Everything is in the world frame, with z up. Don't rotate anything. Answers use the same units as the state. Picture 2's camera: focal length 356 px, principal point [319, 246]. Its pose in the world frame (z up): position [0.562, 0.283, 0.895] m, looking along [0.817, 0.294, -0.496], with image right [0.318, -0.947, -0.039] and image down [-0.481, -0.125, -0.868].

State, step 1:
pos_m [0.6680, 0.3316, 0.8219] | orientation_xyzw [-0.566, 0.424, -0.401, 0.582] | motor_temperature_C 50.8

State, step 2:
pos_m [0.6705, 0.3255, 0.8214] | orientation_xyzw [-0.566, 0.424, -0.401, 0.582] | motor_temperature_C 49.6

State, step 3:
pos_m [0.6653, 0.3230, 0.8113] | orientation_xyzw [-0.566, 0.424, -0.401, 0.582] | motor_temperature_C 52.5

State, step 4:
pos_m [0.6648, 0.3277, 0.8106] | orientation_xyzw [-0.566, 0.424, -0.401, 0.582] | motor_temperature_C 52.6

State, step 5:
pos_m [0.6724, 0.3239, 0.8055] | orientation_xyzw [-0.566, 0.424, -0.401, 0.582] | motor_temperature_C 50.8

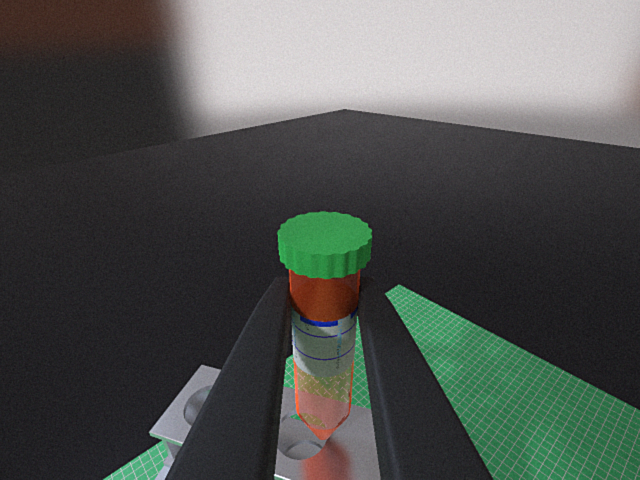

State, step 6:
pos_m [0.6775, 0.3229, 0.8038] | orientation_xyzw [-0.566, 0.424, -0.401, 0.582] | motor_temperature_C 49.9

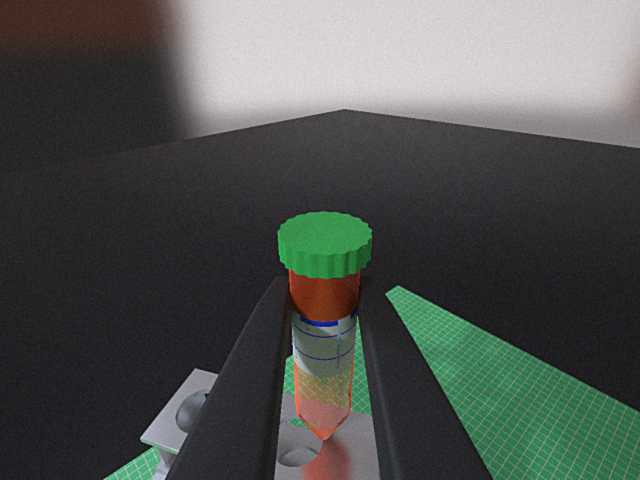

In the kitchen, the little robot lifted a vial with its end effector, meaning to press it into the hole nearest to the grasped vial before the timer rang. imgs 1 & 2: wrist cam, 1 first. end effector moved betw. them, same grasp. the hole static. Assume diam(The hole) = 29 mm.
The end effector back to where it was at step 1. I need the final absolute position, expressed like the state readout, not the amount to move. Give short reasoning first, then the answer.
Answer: Now at [0.6775, 0.3229, 0.8038]
Move by [-0.0095, 0.0087, 0.0181]
x: 0.6775 - 0.0095 = 0.6680
y: 0.3229 + 0.0087 = 0.3316
z: 0.8038 + 0.0181 = 0.8219
=> [0.6680, 0.3316, 0.8219]
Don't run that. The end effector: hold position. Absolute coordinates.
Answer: [0.6775, 0.3229, 0.8038]
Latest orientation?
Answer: [-0.566, 0.424, -0.401, 0.582]
